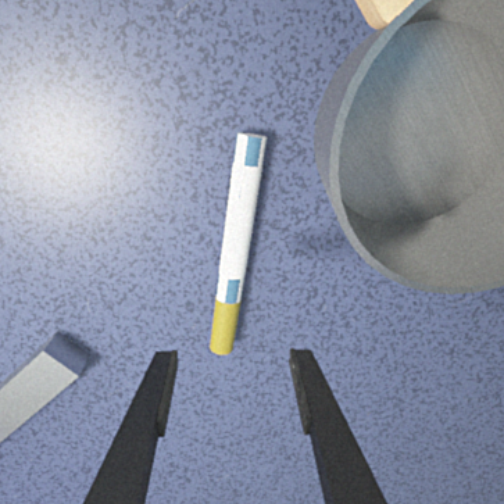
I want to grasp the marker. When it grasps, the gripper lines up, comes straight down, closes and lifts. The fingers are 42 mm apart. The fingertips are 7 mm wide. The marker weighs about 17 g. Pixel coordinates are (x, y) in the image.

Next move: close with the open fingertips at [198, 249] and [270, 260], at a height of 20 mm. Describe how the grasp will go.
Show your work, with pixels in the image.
Way in: clear.
Between the pads: nothing. They close 4 mm short of it.
Answer: The fingers miss it, and close on air.
